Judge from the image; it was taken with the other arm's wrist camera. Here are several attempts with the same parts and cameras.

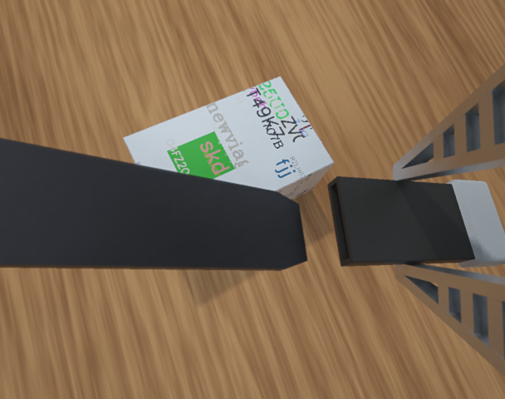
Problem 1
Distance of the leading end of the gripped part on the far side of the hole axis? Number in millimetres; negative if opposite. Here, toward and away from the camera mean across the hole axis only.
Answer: 1.1

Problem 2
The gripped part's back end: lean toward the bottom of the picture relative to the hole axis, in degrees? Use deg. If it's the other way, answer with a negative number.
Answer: -4.6

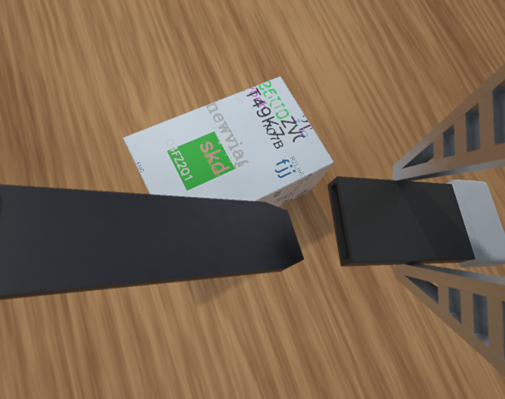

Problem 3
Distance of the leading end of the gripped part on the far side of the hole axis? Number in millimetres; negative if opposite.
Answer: 9.2

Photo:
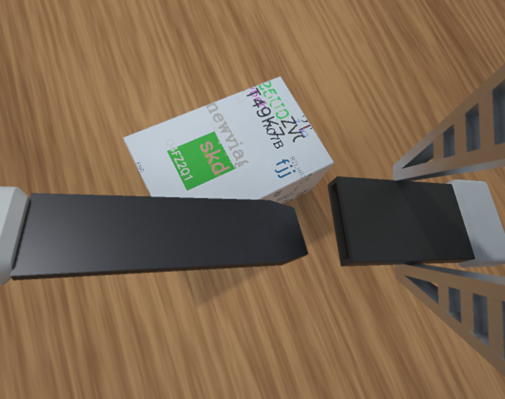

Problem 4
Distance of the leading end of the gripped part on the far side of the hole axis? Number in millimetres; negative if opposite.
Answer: 9.4

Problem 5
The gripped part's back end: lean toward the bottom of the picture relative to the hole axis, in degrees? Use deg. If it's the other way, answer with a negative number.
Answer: 0.9

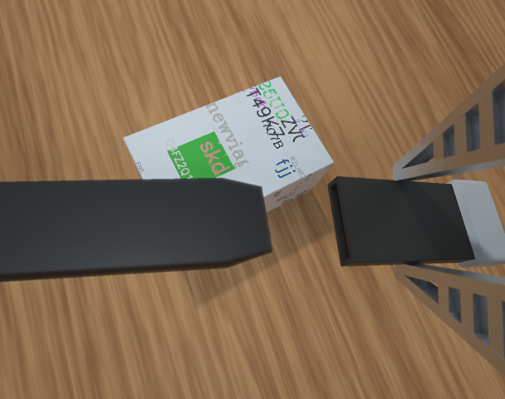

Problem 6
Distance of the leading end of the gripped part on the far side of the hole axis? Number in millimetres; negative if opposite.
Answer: -18.4

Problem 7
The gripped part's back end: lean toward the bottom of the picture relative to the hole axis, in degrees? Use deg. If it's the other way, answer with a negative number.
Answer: 3.3

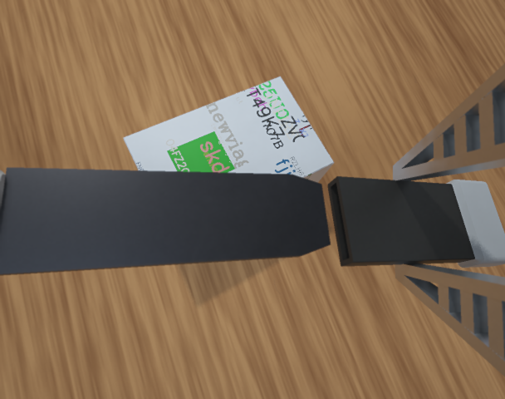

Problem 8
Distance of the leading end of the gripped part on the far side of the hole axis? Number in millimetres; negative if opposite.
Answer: -5.5

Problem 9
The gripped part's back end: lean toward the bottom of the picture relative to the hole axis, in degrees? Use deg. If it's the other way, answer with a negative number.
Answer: 2.2

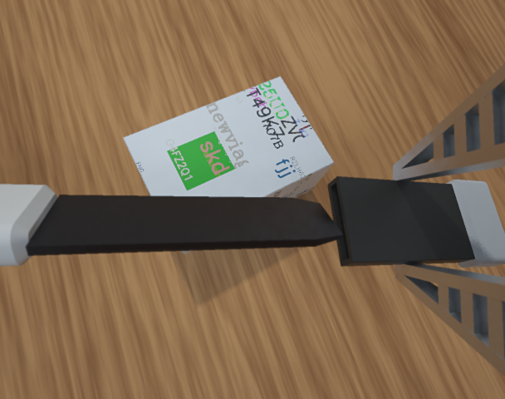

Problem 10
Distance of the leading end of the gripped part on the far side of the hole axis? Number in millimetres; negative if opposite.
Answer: -0.2

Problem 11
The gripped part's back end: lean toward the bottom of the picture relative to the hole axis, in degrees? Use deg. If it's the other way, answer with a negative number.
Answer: 1.4
